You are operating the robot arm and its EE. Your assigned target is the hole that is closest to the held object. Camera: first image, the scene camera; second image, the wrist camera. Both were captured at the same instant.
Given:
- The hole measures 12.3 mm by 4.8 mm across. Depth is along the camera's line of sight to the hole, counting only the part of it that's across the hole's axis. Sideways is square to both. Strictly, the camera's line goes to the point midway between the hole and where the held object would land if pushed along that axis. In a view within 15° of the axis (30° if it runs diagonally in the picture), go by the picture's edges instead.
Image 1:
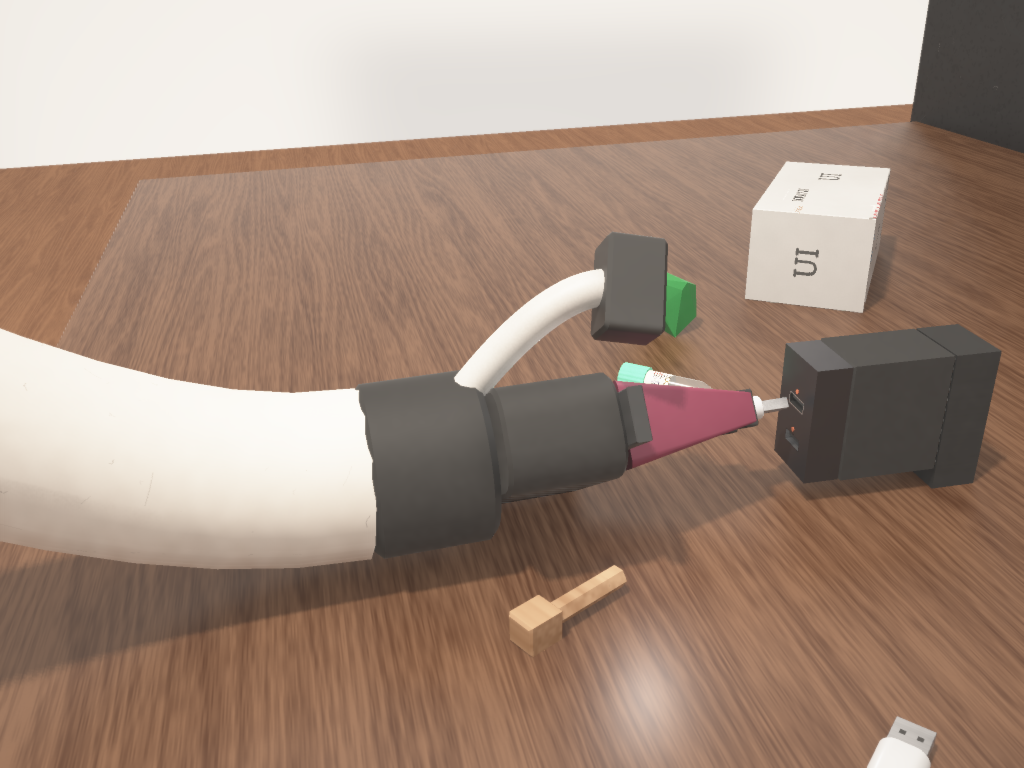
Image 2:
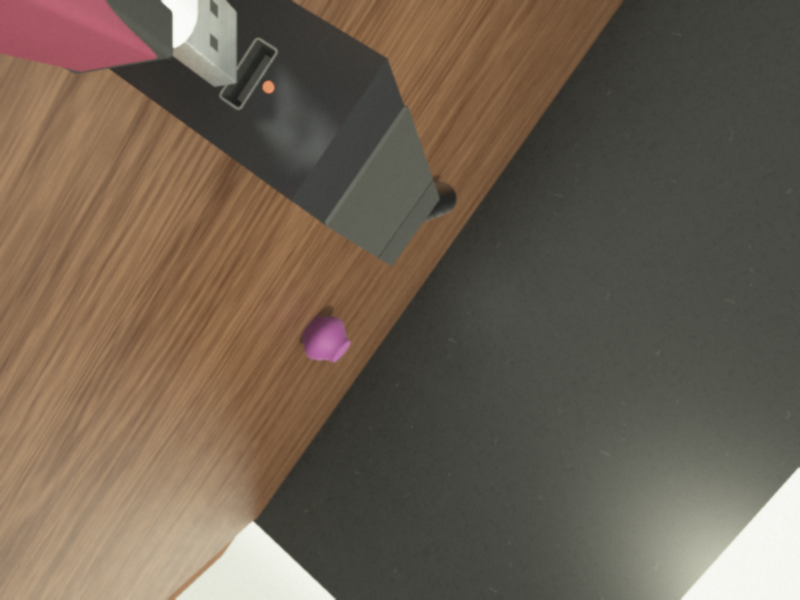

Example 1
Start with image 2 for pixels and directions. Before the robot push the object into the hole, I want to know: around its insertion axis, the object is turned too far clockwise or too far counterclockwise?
Too far counterclockwise
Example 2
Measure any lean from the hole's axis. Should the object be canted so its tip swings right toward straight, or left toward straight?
Left
